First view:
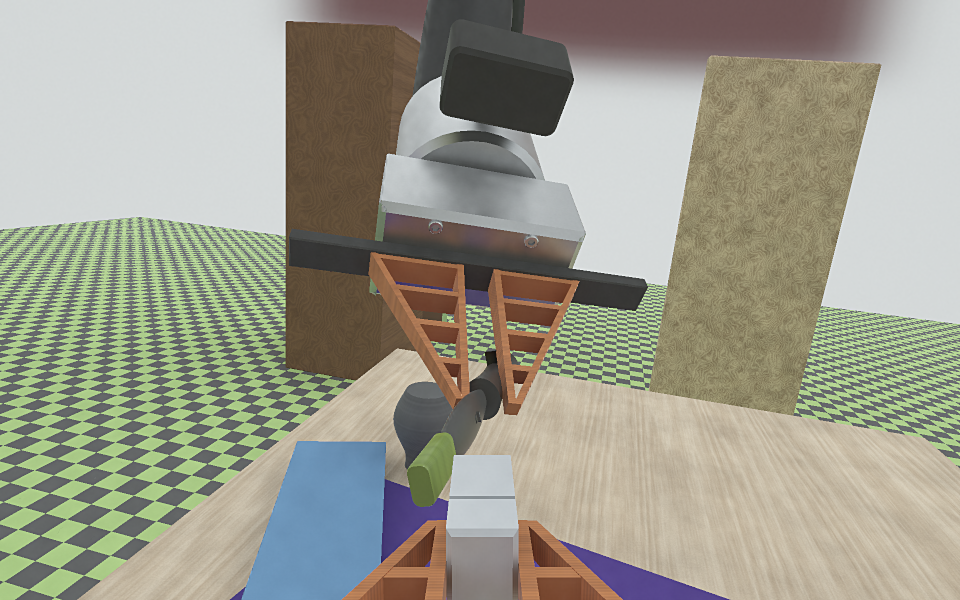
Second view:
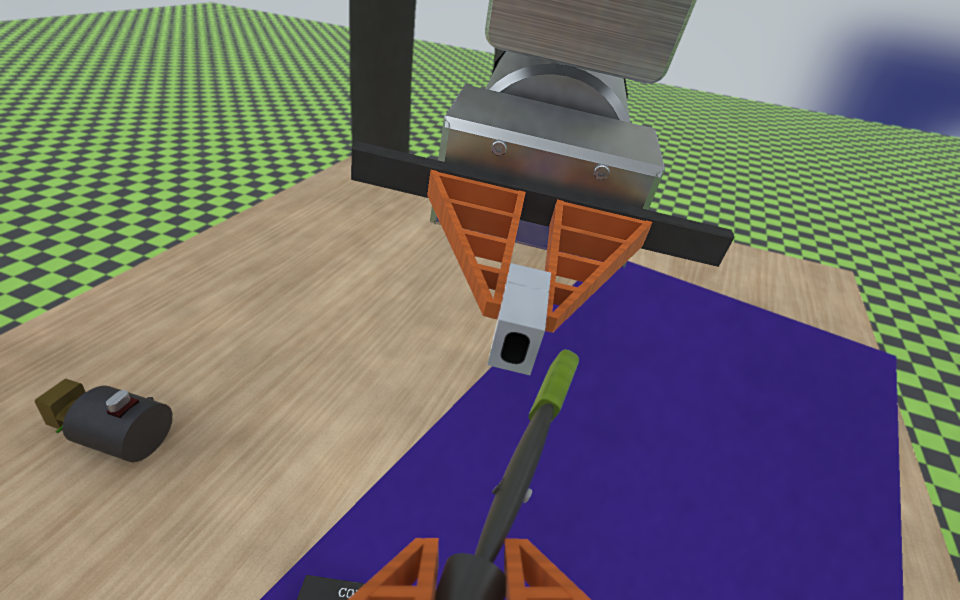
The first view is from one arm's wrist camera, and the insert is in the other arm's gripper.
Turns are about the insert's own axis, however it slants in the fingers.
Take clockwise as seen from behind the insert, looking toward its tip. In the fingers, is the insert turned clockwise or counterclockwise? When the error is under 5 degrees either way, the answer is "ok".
clockwise

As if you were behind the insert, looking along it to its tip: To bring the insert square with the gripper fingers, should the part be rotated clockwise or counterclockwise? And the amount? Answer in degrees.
counterclockwise, 21 degrees
